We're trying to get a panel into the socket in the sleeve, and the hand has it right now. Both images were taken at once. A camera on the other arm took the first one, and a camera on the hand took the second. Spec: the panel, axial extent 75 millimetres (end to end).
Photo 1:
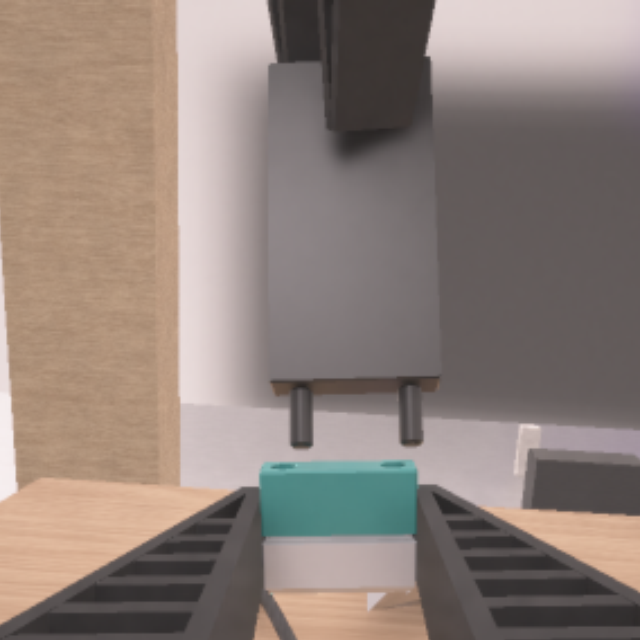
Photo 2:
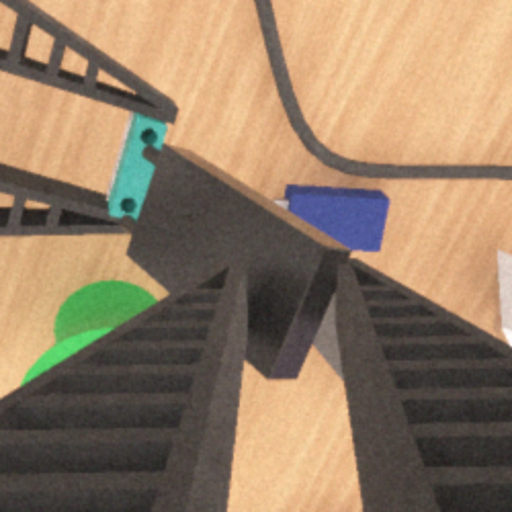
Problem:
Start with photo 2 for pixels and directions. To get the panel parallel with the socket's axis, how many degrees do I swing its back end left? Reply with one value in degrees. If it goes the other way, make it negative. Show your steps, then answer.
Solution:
Tip at (136, 186)
50 mm back along its center line: (242, 265)
If it were straight, that would be at (153, 249)
The difference has a component of 82.6 px right
At about 4.57 px/mm, that's 82.6 / 4.57 = 18.1 mm
Its back end leans asin(18.1 / 50) = 21° that way, so its tip points left
Final answer: 21

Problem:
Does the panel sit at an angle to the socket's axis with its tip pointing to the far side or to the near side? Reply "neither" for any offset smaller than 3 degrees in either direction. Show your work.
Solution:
Tip at (136, 186)
50 mm back along its center line: (242, 265)
If it were straight, that would be at (153, 249)
The difference has a component of 47.4 px to the far side
At about 4.23 px/mm, that's 47.4 / 4.23 = 11.2 mm
Its back end leans asin(11.2 / 50) = 13° that way, so its tip points to the near side
Final answer: near side

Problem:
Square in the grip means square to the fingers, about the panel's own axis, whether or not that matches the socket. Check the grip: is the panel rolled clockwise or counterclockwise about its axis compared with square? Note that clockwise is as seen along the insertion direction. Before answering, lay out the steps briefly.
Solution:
Across its tip, its midline runs from (122, 227) to (150, 144)
Square in the fingers, that would run from (141, 225) to (130, 145)
So it's rolled about 29° clockwise
Final answer: clockwise

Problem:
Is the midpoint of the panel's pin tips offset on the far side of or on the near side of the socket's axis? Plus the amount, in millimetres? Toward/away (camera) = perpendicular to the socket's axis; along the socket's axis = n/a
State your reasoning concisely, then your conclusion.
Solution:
Photo 2: tip at (136, 186), socket at (138, 171)
Photo 1: tip at (356, 446), socket at (338, 465)
Let g be the gap along the axis, d the offset away from photo 2's camera, and s the offset to the right in photo 2
s ≈ -1.7 mm
In photo 2 it looks 3.6 mm out along the axis: 0.26 g + 0.97 d + 0.02 s = 3.6
In photo 1 it looks 3.4 mm out along the axis: 0.98 g + 0.12 d + 0.19 s = 3.4
Solving: g = 3.5 mm, d = 2.8 mm
Final answer: far side, 2.8 mm
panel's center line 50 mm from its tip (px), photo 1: (351, 191)
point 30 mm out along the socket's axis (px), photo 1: (335, 296)
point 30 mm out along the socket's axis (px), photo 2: (148, 203)
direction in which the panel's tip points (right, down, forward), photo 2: [-0.61, -0.45, 0.65]
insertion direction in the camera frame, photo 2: [-0.25, -0.39, 0.89]
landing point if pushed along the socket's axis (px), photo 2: (135, 183)
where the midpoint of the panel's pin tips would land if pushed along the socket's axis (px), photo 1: (356, 465)
